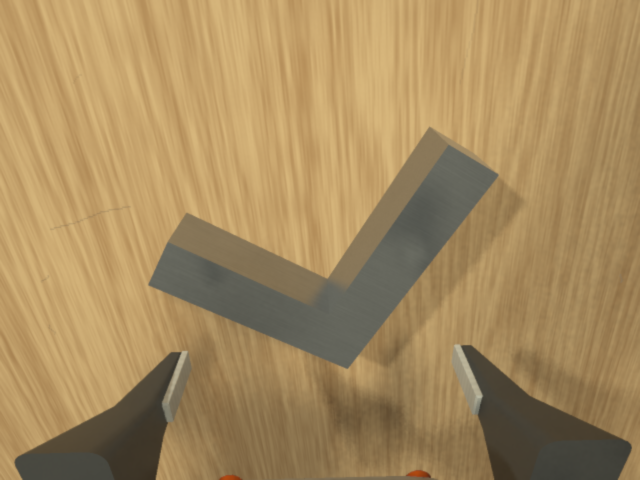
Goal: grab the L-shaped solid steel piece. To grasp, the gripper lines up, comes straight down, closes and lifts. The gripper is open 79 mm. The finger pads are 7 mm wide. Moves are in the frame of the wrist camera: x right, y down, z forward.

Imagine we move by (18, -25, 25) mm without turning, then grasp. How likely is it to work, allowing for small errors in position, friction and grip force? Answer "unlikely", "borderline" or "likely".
unlikely

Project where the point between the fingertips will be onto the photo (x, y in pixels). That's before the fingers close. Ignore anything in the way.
(371, 268)

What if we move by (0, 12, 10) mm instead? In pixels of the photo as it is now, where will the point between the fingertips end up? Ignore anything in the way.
(321, 383)

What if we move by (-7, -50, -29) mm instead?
(291, 176)

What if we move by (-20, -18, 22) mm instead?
(265, 286)

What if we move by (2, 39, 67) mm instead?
(326, 402)
